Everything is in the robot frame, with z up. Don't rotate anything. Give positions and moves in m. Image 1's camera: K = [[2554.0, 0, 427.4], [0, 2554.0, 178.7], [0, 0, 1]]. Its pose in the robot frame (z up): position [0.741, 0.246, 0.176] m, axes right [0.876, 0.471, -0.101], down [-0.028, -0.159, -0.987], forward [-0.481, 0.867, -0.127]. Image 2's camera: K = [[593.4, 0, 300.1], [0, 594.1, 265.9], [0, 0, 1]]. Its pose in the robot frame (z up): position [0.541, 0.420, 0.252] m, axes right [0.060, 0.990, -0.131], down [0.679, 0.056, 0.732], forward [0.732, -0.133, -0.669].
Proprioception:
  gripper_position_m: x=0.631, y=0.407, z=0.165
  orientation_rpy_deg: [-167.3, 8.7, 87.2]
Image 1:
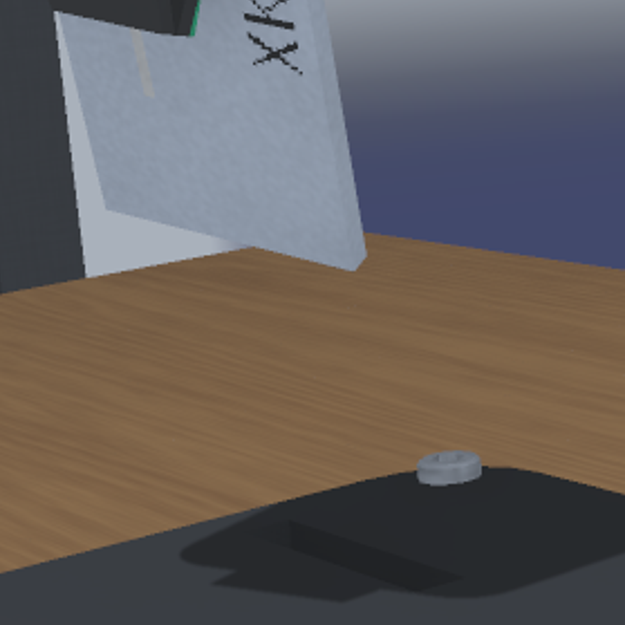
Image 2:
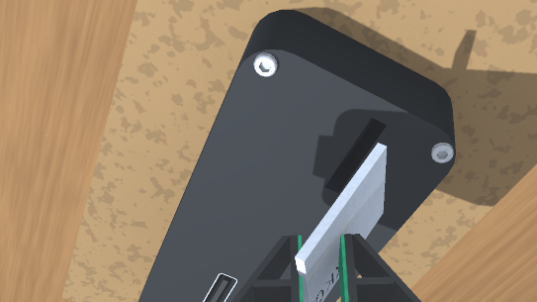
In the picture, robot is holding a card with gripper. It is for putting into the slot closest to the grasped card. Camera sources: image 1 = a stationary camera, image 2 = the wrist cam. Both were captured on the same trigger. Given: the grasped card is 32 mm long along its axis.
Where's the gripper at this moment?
x=0.631, y=0.407, z=0.165

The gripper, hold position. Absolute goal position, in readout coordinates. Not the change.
x=0.631, y=0.407, z=0.165

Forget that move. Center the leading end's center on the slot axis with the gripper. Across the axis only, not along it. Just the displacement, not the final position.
x=0.012, y=-0.008, z=0.000
